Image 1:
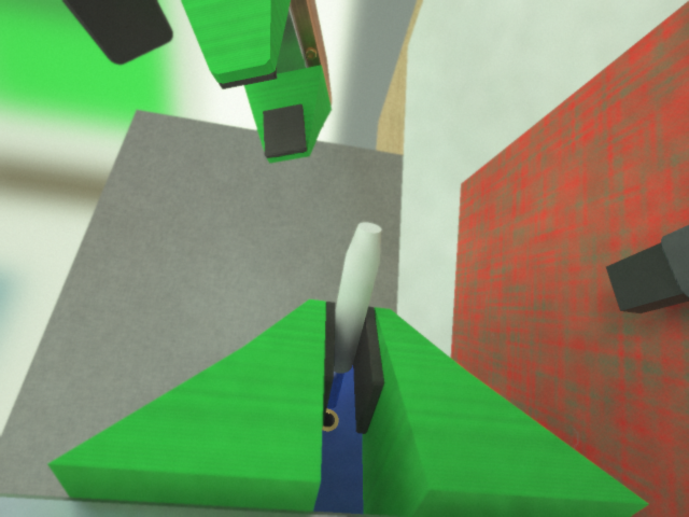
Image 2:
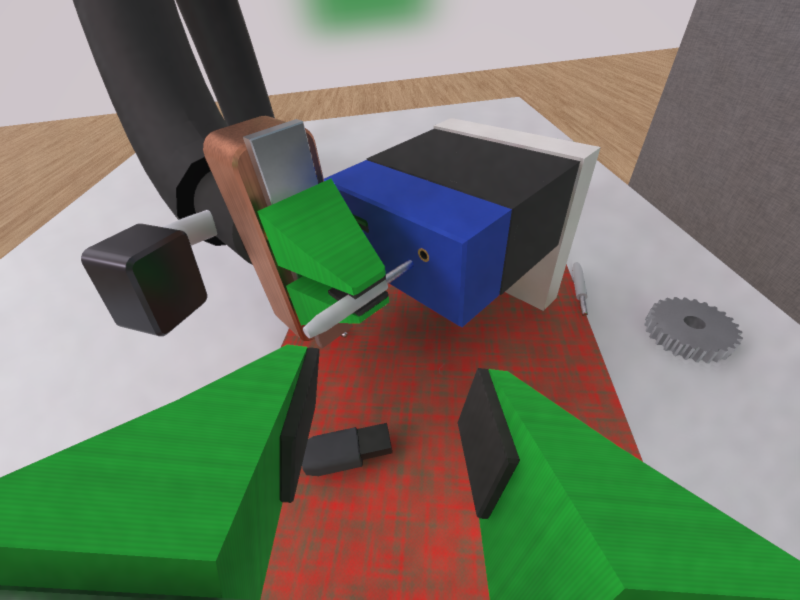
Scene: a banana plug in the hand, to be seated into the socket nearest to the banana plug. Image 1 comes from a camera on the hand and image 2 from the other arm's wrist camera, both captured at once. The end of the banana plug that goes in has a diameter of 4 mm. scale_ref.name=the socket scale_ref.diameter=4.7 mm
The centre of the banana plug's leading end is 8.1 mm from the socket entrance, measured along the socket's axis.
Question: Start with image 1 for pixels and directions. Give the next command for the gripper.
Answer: It's lined up and straight, so push it straight in.
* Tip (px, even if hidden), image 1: (330, 403)
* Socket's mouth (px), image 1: (327, 419)
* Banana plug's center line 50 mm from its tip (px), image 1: (363, 257)
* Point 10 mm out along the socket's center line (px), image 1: (331, 399)
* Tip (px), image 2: (411, 262)
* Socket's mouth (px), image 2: (423, 255)
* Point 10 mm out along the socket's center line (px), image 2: (408, 265)
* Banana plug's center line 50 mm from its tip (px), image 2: (321, 323)
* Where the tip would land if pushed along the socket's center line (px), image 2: (423, 254)
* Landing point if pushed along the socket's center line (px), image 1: (326, 419)
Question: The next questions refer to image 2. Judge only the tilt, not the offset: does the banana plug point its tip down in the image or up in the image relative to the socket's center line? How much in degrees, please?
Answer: 0°
